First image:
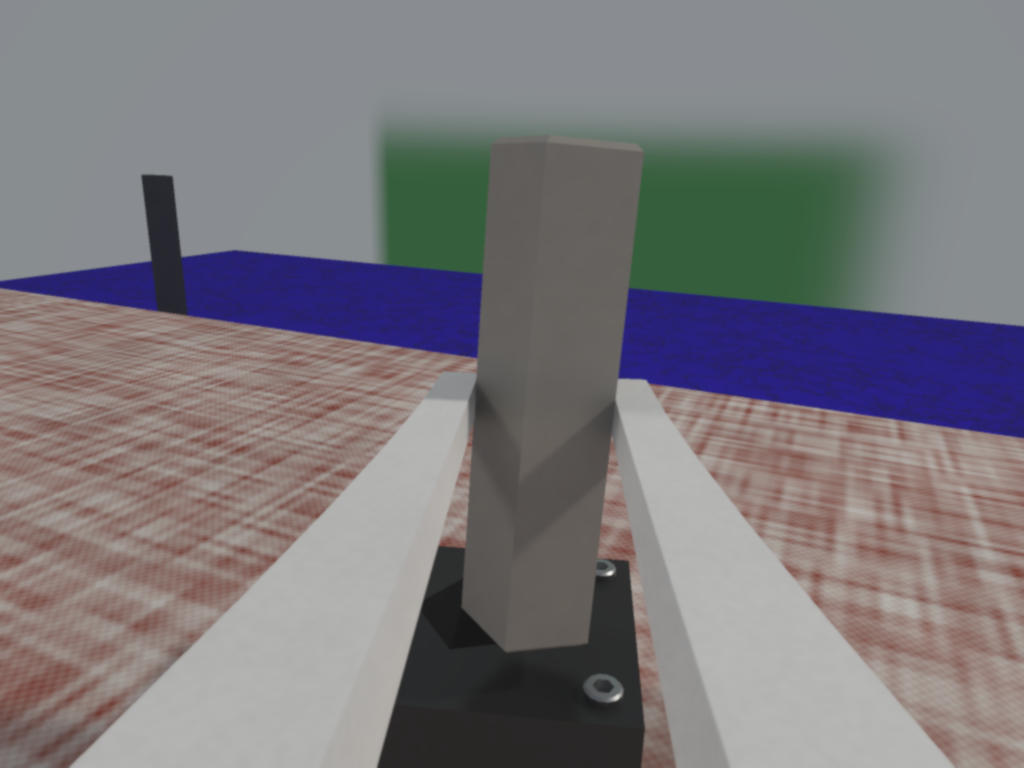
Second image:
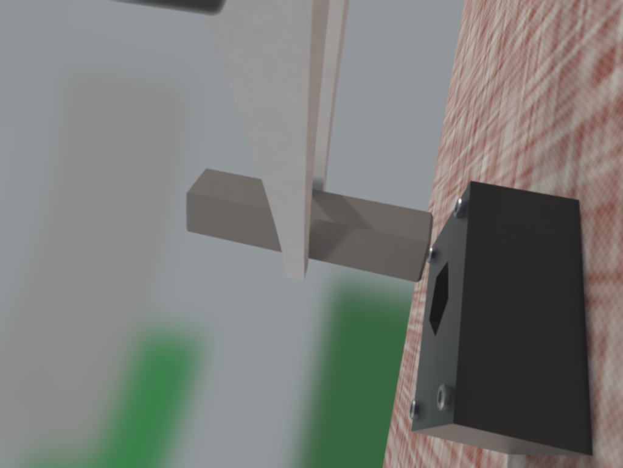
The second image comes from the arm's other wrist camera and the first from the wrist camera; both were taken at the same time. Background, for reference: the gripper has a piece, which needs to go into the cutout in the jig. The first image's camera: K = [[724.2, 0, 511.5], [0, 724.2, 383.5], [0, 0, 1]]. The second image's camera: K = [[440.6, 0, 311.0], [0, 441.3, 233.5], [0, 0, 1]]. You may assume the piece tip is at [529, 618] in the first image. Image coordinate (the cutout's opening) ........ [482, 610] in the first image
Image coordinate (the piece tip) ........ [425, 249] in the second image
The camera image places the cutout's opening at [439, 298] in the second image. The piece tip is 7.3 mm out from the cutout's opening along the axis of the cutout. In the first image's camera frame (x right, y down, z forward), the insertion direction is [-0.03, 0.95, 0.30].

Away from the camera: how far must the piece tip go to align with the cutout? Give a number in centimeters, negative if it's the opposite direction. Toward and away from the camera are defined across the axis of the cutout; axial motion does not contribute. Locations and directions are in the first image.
1.24
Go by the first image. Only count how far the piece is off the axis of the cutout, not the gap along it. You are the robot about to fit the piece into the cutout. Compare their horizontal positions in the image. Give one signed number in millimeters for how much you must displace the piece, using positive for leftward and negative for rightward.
+7.4 mm
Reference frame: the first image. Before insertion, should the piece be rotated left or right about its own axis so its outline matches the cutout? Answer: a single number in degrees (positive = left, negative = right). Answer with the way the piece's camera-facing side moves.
3
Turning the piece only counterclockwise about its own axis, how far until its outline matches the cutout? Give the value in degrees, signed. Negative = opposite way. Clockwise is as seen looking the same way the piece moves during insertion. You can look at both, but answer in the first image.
-3
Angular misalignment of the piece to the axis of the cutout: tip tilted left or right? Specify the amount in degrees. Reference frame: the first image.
3° left
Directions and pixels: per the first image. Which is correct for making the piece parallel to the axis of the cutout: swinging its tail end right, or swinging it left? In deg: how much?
3° left
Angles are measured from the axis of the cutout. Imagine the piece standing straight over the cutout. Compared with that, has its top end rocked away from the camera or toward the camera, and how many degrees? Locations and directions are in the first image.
Away from the camera, 3 degrees.
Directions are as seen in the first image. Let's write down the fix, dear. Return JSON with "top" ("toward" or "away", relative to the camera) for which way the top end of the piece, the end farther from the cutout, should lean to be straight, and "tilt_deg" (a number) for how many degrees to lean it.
{"top": "toward", "tilt_deg": 3}
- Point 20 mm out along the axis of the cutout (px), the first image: [484, 500]
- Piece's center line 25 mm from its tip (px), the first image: [544, 458]
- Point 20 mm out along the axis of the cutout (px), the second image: [369, 284]
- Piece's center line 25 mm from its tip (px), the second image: [335, 230]
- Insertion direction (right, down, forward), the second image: [0.98, 0.19, -0.10]
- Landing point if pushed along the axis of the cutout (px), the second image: [453, 255]
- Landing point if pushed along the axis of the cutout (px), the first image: [527, 660]
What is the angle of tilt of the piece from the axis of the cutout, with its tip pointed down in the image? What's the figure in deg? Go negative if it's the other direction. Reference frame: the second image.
1
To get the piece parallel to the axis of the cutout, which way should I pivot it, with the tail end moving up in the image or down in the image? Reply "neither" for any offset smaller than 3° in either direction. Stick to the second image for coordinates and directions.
neither
